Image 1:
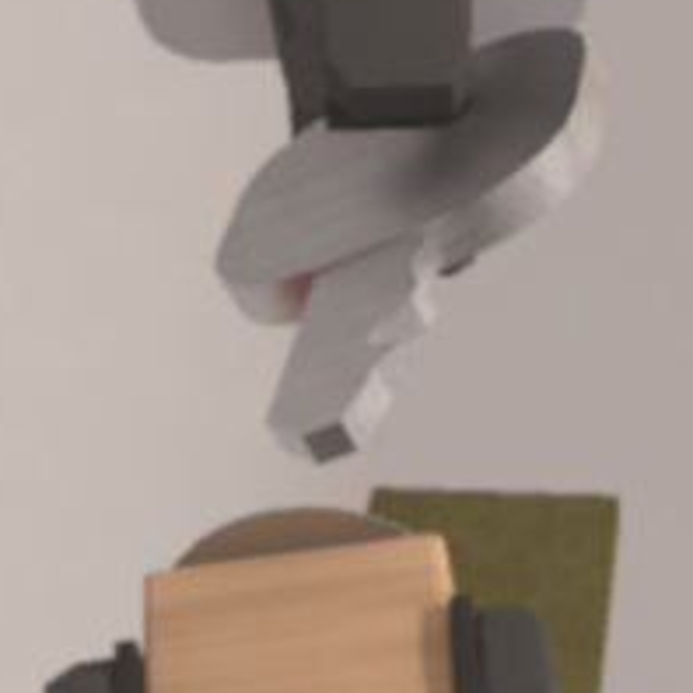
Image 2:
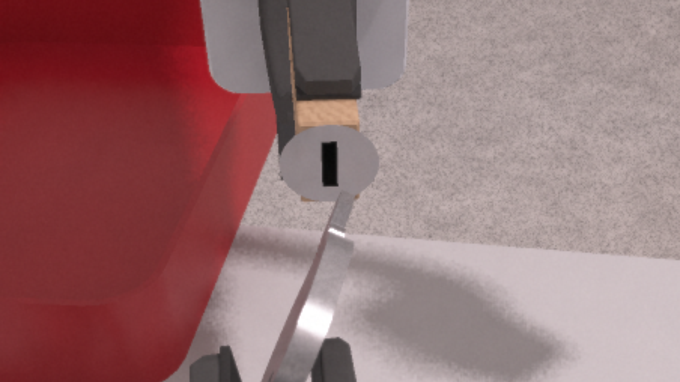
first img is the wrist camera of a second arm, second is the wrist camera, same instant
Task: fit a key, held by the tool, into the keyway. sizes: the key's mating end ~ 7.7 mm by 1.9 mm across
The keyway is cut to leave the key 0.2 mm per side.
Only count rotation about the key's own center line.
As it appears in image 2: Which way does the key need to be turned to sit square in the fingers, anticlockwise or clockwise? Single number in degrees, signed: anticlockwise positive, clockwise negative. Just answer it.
29
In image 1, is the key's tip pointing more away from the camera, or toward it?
Toward
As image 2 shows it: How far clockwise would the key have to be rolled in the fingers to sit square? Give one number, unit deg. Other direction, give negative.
-29
